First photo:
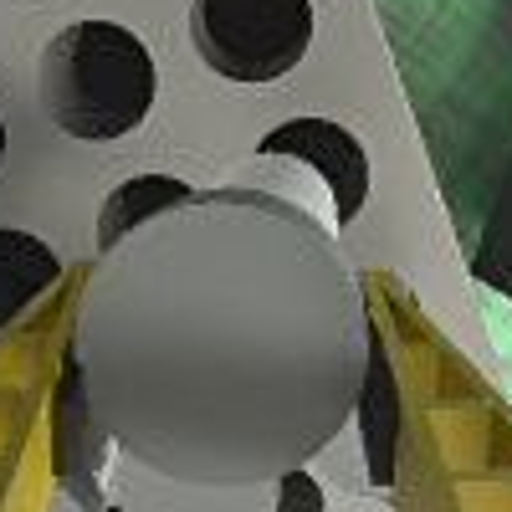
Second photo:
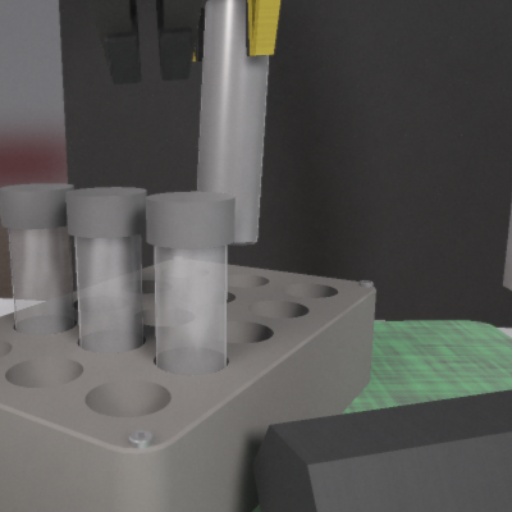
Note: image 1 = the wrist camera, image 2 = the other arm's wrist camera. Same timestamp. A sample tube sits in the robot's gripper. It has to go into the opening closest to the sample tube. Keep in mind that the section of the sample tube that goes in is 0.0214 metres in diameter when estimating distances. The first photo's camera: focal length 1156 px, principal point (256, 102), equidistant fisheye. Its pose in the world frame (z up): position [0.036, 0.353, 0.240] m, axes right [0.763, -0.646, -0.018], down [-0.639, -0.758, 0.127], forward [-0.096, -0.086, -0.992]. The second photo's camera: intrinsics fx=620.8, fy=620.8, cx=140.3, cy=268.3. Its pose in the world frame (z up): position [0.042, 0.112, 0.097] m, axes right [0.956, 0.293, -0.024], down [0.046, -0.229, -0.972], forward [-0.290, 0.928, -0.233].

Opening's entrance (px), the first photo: (309, 177)
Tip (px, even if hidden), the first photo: (270, 216)
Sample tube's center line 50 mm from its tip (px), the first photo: (250, 269)
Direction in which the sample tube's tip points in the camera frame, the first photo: [0.06, -0.03, 1.00]
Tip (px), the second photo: (225, 241)
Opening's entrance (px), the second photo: (239, 331)
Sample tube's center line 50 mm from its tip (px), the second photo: (233, 92)
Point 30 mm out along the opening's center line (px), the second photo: (240, 246)
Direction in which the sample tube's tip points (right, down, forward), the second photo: [-0.04, 0.99, 0.14]
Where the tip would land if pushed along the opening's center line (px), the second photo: (224, 326)
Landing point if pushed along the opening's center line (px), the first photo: (271, 180)

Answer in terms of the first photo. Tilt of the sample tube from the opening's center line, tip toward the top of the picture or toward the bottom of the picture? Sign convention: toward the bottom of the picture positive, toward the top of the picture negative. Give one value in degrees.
+6

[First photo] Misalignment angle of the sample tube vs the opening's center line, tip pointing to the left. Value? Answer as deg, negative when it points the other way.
-3

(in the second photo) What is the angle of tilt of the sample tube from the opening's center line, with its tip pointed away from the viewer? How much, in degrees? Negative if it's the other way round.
-6

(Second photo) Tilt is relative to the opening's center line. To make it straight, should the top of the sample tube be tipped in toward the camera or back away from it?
It should be tipped 6 degrees in toward the camera.
